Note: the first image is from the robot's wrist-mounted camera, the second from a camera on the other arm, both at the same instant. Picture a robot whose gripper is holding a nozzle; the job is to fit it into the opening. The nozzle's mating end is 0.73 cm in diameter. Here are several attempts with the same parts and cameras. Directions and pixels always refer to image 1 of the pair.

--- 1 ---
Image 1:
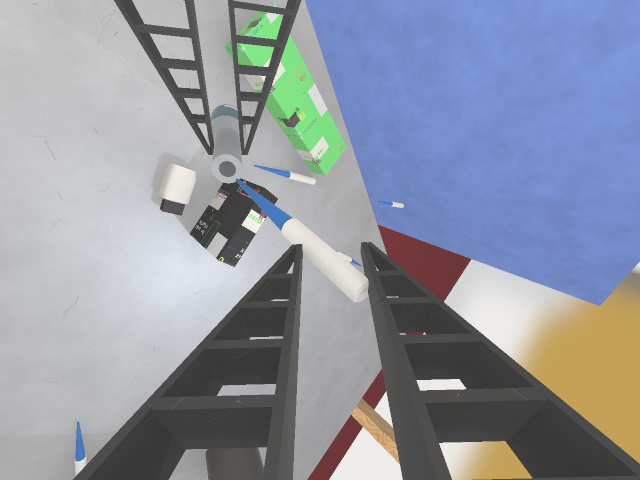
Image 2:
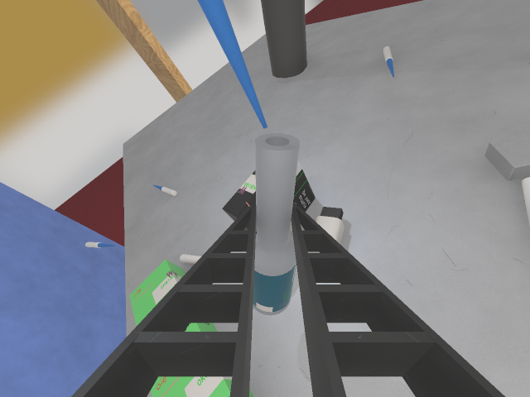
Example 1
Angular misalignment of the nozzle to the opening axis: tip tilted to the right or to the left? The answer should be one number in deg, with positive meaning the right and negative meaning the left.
-24.5
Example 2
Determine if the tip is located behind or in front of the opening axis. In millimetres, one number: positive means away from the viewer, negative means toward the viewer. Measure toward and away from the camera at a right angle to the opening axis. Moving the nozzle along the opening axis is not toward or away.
4
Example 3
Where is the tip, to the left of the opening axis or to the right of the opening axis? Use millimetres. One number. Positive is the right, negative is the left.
4
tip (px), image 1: [236, 180]
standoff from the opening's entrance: 3 mm

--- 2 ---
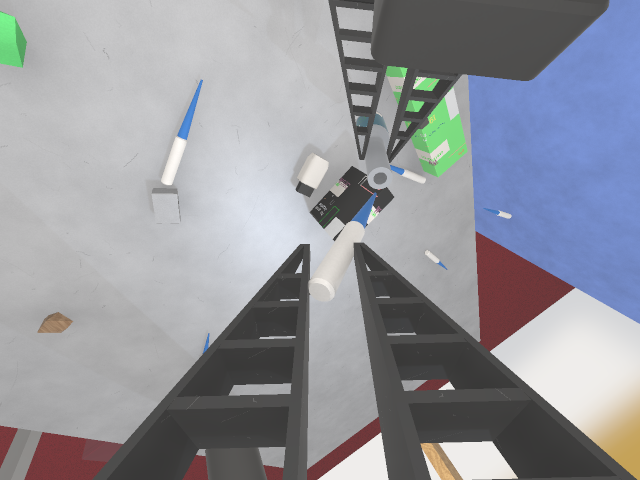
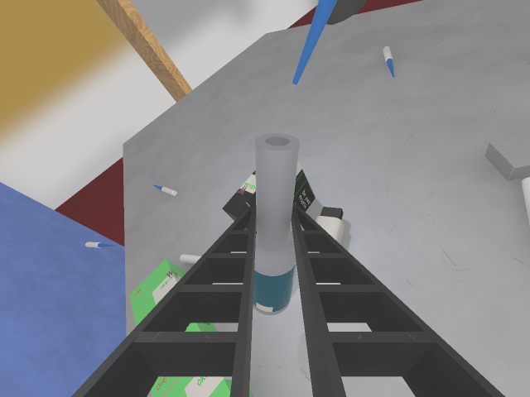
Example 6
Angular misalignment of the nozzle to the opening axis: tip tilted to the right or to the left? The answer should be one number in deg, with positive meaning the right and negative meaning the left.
12.6
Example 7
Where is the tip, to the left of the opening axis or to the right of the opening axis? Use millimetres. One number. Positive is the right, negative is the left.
-4
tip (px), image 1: [375, 193]
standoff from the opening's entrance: 17 mm

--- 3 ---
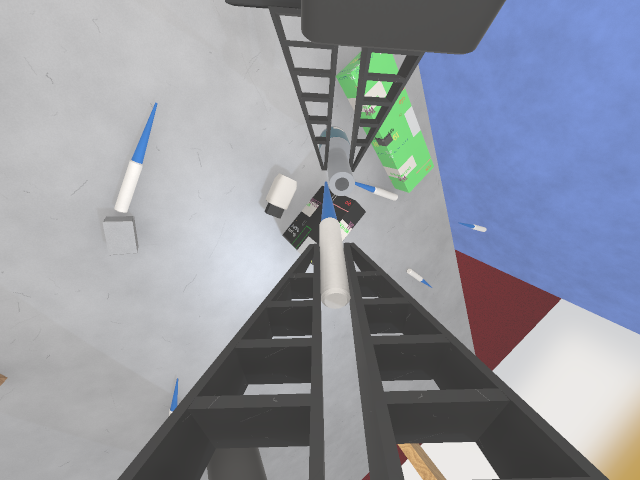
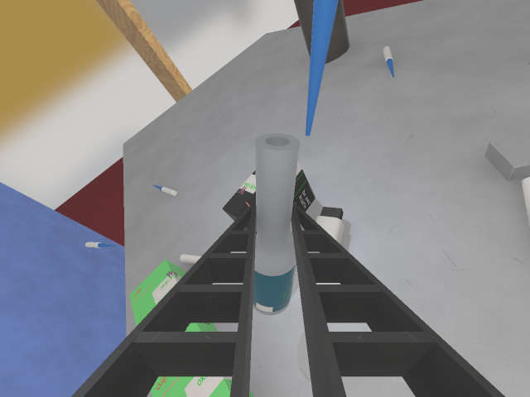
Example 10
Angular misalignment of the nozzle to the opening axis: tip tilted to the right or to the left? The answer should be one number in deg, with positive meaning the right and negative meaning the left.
0.0
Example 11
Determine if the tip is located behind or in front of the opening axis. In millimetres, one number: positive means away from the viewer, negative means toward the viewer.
-4
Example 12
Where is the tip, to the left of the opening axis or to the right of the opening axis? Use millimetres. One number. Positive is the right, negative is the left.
-9
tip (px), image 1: [326, 182]
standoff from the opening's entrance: 3 mm

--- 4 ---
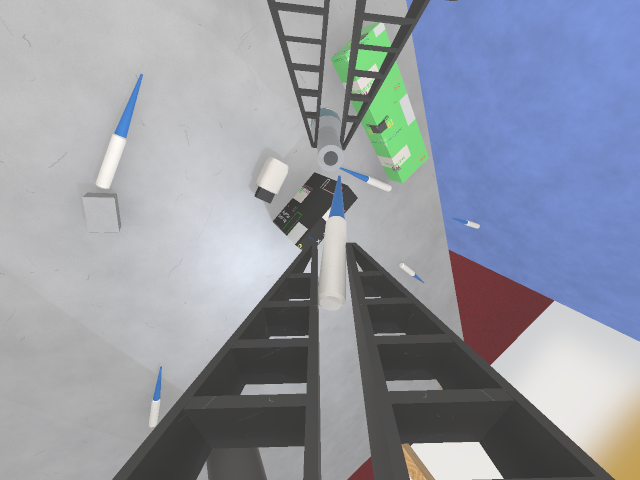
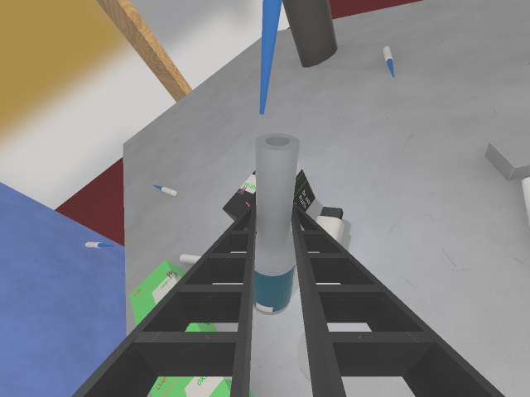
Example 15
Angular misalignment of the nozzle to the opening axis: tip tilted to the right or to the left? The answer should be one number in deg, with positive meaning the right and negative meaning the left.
6.2
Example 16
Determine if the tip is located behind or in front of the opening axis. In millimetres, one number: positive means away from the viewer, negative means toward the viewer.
9
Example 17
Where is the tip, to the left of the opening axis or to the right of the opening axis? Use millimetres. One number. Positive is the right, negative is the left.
3
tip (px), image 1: [339, 176]
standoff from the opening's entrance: 6 mm
